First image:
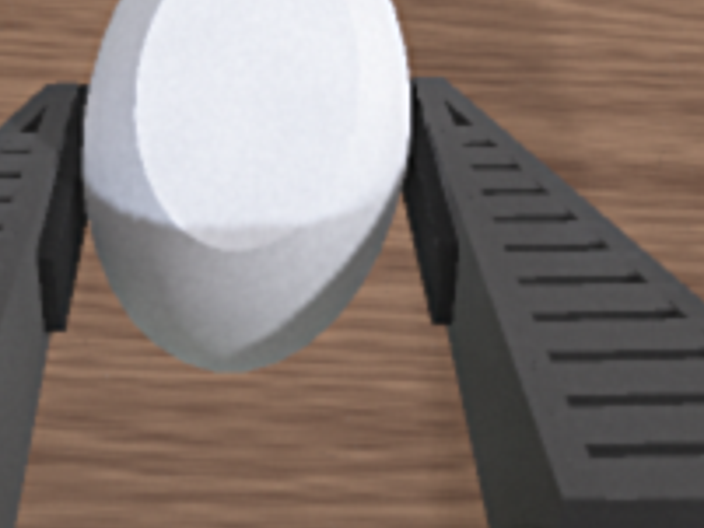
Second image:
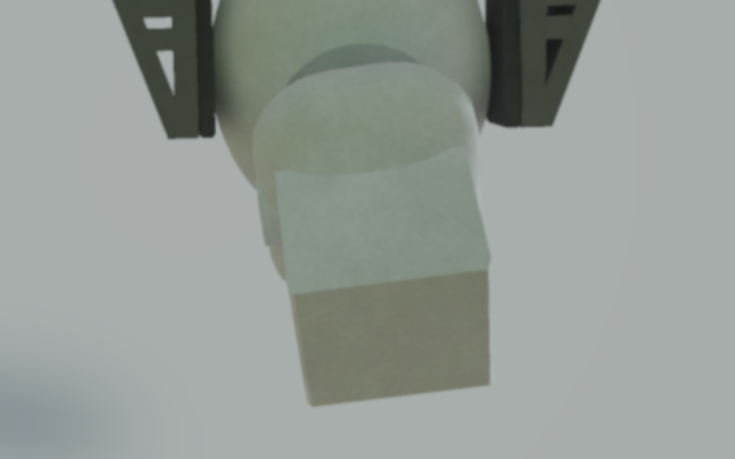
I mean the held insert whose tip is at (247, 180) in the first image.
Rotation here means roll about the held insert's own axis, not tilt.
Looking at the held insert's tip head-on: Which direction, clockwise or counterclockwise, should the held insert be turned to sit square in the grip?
clockwise
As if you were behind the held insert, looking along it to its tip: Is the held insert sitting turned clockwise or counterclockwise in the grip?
clockwise
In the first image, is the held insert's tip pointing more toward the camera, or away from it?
away
